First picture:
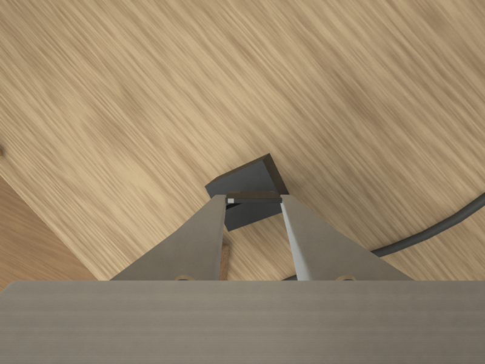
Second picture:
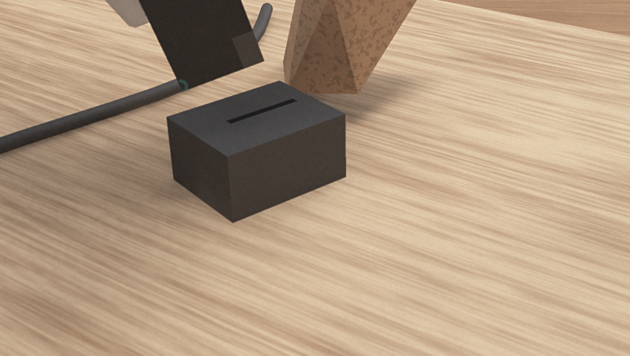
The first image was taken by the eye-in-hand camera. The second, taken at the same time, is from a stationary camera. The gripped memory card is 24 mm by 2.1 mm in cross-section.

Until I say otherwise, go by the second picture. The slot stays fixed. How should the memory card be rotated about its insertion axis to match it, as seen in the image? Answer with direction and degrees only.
counterclockwise 26 degrees
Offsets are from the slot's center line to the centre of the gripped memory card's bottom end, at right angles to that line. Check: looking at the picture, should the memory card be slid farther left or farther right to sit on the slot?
Farther right
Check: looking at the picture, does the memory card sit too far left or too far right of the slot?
Too far left
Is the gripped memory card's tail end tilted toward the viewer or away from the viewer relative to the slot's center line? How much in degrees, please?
toward, 16°
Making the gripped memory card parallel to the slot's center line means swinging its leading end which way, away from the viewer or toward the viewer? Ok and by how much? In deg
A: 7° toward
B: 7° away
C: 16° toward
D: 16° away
C
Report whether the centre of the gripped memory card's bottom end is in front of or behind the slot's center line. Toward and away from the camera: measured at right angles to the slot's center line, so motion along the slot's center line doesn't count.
in front
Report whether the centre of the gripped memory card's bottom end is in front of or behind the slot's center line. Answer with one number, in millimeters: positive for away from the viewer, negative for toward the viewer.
-14.2
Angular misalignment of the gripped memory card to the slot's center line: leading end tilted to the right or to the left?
right
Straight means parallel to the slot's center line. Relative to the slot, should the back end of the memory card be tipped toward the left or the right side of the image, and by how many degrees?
Toward the right side, 15 degrees
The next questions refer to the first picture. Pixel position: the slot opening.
x=240, y=201
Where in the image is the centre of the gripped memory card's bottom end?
x=251, y=193
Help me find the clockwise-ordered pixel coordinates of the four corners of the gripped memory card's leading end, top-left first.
x=228, y=191, x=274, y=191, x=274, y=195, x=228, y=195
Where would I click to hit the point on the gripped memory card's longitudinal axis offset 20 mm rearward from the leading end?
x=252, y=197
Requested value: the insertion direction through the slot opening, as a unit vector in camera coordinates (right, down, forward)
[0.28, -0.30, 0.91]
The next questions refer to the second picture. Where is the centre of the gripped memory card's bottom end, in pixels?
x=223, y=74
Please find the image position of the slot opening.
x=262, y=110
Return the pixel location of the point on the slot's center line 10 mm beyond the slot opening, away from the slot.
x=260, y=79
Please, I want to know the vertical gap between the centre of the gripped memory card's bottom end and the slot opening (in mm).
18.3 mm
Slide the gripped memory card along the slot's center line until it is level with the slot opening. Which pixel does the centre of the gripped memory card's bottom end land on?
x=227, y=134
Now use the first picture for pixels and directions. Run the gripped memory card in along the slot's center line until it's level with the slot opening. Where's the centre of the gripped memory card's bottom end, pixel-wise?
x=259, y=182
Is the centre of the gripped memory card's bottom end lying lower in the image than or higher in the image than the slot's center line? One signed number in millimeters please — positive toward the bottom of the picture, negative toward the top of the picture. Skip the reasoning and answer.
-13.3
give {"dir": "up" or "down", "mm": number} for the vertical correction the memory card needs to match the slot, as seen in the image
{"dir": "down", "mm": 13.3}
